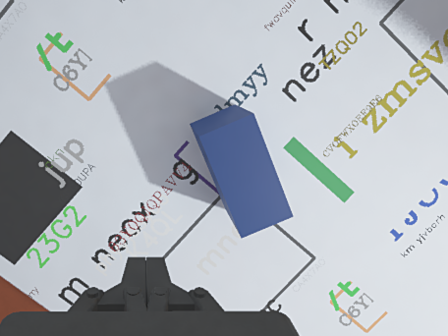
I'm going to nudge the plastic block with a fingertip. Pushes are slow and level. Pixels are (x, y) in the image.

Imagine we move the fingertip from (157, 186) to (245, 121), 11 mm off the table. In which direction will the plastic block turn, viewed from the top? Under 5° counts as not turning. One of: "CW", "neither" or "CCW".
CW
